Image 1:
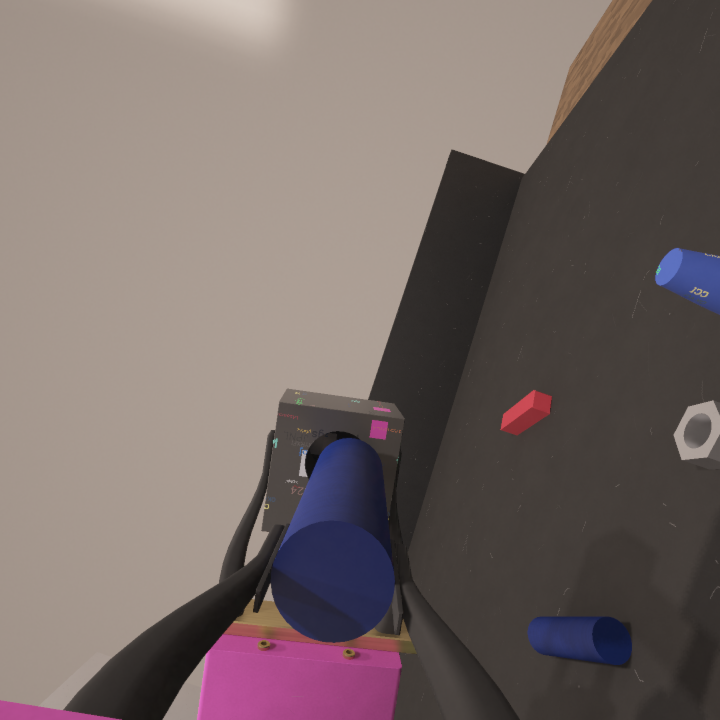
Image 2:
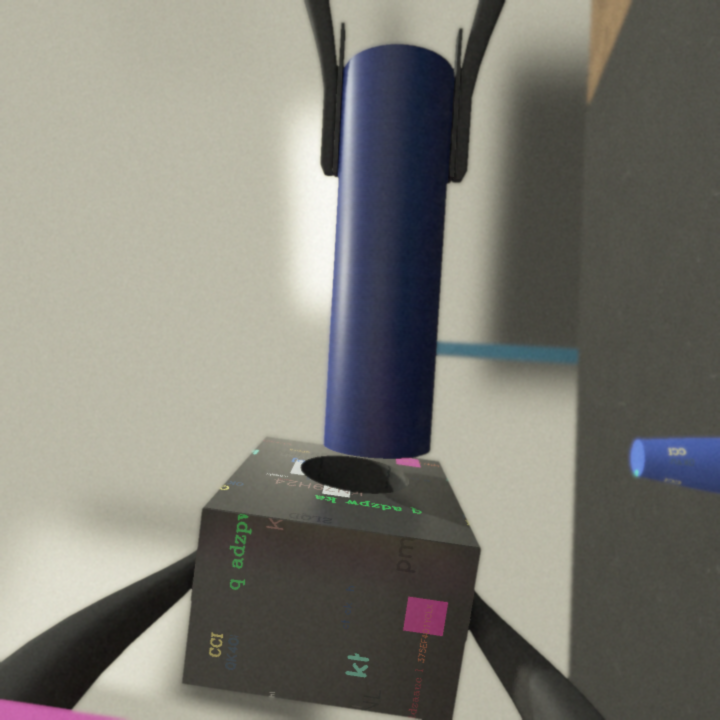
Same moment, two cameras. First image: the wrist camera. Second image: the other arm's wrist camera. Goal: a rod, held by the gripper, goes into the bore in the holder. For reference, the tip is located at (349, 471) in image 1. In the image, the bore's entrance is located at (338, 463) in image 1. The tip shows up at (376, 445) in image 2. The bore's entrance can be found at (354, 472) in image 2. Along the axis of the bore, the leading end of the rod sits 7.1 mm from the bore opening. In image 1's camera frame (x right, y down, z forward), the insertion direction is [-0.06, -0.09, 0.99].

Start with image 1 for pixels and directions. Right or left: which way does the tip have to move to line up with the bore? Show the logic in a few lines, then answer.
Tip at (349, 471), bore at (338, 463)
Gap along the axis ≈ 7.1 mm
Pushed straight in, it lands at (348, 465)
Its miss has a component of 10.4 px right
Scale that way ≈ 2.61 px/mm
Offset = 10.4 / 2.61 = 4.0 mm
So: left
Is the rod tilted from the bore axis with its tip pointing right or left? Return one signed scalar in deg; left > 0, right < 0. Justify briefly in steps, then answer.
Tip at (349, 471)
50 mm back along its center line: (341, 520)
If it were straight, that would be at (355, 531)
The difference has a component of 13.2 px left
At about 3.74 px/mm, that's 13.2 / 3.74 = 3.5 mm
Its rear end leans asin(3.5 / 50) = 4° that way, so its tip points right
So: -4
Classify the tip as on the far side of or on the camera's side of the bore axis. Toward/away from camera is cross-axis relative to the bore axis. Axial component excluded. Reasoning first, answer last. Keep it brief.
Image 1: tip at (349, 471), bore at (338, 463)
Image 2: tip at (376, 445), bore at (354, 472)
Let g be the gap along the axis, d the offset away from image 1's camera, and s the offset to the right in image 1
s ≈ 4.0 mm
In image 1 it looks 2.9 mm out along the axis: 0.3 g + 0.95 d - 0.03 s = 2.9
In image 2 it looks 6.8 mm out along the axis: 0.95 g - 0.3 d + 0.07 s = 6.8
Solving: g = 7.2 mm, d = 0.9 mm
So: far side
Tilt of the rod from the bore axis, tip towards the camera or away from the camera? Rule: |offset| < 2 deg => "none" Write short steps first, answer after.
Tip at (349, 471)
50 mm back along its center line: (341, 520)
If it were straight, that would be at (355, 531)
The difference has a component of 11.5 px towards the camera
At about 3.59 px/mm, that's 11.5 / 3.59 = 3.2 mm
Its rear end leans asin(3.2 / 50) = 4° that way, so its tip points away from the camera
So: away
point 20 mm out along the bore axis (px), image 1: (338, 481)
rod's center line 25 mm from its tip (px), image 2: (383, 337)
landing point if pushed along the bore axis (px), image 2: (372, 475)
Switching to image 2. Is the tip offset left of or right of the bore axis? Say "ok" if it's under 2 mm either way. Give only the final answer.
right
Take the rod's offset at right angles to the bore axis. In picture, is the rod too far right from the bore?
Yes
